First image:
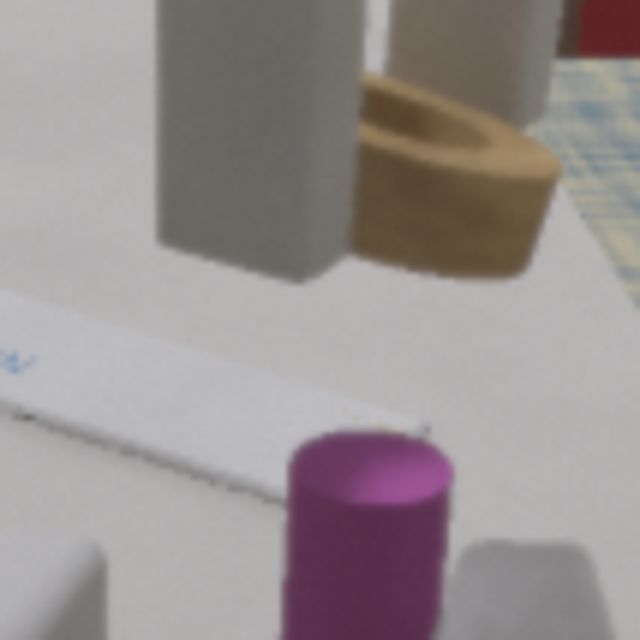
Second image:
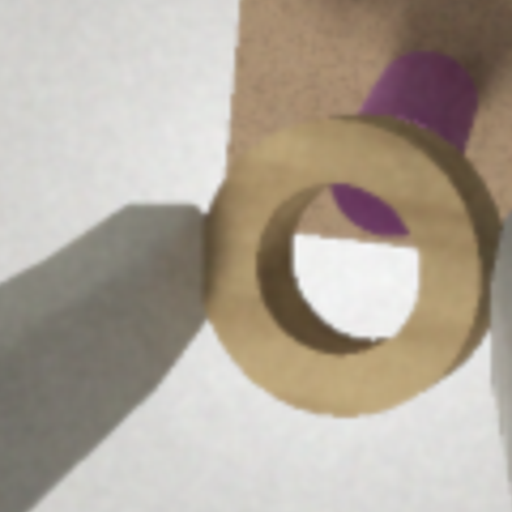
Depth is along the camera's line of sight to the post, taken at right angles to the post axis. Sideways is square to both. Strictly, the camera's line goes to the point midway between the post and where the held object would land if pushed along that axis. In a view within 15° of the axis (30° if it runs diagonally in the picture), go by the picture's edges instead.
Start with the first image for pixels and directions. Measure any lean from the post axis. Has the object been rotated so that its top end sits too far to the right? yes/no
yes
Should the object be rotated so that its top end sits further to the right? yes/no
no
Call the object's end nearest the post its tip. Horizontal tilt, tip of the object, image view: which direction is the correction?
Right
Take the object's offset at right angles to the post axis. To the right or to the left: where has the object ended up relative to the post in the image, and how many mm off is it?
To the left, 1.9 mm
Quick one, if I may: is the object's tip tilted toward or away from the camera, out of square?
Toward
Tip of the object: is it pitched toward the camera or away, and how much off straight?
Toward, 9°
